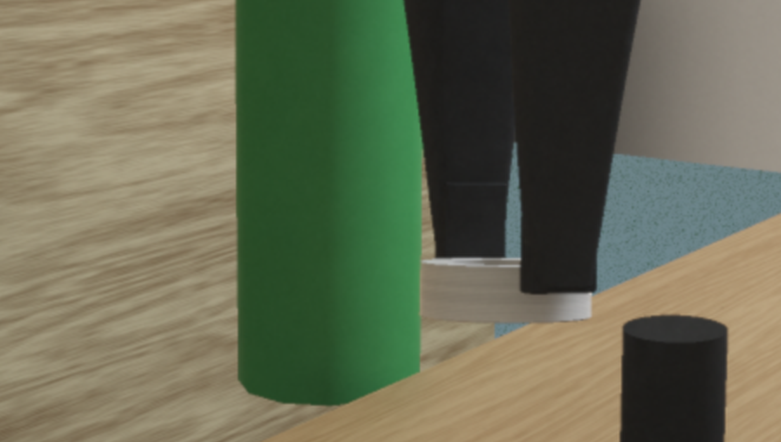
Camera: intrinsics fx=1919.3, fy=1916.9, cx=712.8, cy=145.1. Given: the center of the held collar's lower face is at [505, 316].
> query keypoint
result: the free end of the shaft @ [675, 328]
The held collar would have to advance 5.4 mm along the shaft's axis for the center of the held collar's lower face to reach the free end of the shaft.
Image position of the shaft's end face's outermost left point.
[622, 327]
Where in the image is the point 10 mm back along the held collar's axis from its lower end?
[506, 264]
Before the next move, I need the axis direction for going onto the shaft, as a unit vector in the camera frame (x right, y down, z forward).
[-0.03, 0.99, 0.17]
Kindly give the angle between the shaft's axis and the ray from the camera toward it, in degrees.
75°
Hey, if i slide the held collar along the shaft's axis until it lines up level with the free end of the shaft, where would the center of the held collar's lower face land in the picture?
[505, 344]
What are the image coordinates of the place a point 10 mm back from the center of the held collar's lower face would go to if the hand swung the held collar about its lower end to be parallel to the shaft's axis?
[506, 266]
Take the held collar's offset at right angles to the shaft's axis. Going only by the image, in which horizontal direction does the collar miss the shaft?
Leftward
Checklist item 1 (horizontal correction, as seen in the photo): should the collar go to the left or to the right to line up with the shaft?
Right
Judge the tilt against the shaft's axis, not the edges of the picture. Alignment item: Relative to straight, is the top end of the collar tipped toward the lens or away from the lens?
The top end is tipped 10° away from the lens.
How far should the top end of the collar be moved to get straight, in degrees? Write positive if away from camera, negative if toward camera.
-10°
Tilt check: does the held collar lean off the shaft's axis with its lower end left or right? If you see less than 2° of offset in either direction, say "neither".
neither
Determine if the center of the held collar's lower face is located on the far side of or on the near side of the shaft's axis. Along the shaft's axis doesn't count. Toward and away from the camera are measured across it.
Near side
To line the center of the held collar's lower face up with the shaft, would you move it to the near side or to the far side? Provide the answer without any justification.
Far side
